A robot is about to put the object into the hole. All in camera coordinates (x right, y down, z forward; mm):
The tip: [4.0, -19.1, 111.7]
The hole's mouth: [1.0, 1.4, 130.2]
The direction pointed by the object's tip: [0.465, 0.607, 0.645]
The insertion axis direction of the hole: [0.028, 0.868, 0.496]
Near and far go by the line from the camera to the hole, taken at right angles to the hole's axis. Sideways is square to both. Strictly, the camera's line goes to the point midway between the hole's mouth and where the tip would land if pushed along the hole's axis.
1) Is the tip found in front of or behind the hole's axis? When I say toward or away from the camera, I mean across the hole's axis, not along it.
in front
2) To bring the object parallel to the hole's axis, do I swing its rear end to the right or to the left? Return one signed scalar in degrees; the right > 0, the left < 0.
+26
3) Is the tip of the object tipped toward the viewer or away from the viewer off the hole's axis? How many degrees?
17 degrees away
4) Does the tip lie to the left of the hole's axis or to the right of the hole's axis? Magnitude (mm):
3.8 mm right
